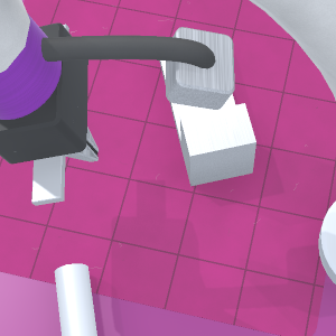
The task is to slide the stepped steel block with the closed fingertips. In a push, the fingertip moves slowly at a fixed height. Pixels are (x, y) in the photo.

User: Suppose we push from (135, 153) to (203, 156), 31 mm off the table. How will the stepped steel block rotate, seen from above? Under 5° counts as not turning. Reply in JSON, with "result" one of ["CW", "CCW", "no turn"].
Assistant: {"result": "CCW"}
